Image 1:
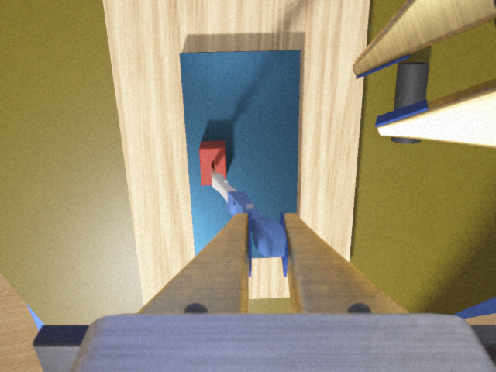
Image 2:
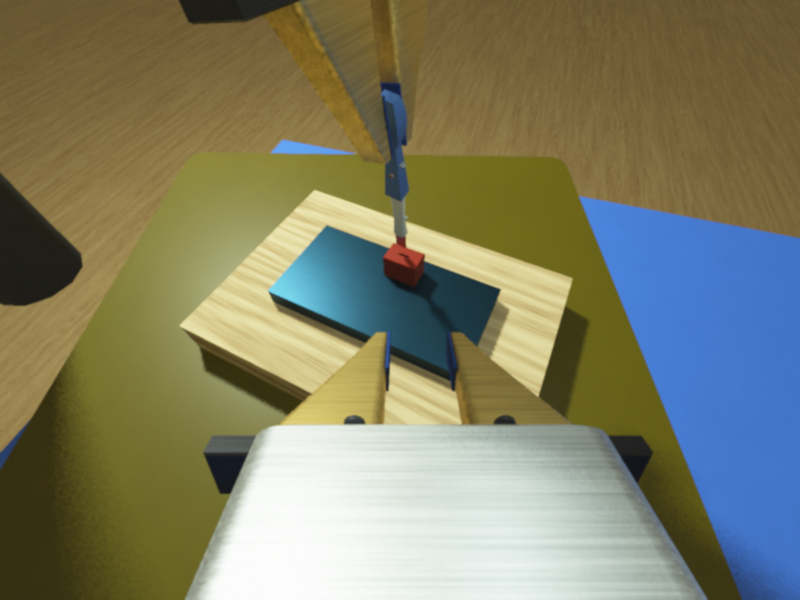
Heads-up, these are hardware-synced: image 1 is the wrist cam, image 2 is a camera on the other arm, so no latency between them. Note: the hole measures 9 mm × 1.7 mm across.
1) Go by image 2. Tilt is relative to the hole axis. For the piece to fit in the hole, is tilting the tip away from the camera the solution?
No
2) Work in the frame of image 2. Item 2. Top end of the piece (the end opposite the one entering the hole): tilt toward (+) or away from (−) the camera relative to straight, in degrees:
15°
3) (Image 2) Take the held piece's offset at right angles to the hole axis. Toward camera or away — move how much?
1 mm toward the camera.
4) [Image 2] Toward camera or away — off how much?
1 mm away from the camera.
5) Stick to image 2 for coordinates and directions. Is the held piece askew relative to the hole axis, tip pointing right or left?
Right
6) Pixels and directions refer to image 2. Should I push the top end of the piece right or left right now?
Right
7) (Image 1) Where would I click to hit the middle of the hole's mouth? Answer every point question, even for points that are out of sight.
(212, 167)
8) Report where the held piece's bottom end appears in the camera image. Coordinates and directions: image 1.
(211, 174)
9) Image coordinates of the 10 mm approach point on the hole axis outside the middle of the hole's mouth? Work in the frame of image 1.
(212, 172)
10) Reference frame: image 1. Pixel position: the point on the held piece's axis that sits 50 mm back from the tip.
(236, 202)
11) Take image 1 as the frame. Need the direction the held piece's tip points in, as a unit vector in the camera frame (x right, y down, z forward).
[-0.29, -0.26, 0.92]
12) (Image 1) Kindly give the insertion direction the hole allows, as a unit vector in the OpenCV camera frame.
[-0.05, -0.34, 0.94]
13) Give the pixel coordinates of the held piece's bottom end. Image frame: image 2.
(401, 245)
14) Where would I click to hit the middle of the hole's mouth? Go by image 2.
(404, 255)
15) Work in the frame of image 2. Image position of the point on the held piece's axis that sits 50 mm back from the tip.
(396, 189)
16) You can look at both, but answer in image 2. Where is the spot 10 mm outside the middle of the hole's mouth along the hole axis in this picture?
(404, 243)
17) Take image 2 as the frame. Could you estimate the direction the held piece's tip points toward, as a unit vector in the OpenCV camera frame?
[0.04, 0.34, 0.94]
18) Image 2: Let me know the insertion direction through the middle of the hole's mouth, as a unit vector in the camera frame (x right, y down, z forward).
[0.00, 0.57, 0.82]
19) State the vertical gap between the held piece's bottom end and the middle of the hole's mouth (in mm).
7 mm
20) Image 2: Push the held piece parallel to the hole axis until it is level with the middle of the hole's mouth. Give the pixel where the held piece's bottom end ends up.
(401, 253)
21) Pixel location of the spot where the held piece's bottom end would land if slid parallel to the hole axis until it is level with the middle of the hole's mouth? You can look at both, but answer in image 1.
(212, 170)
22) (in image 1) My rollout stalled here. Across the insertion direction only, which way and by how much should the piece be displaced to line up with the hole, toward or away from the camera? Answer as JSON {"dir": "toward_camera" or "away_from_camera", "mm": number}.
{"dir": "toward_camera", "mm": 2}
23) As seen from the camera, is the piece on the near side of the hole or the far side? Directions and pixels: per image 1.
far
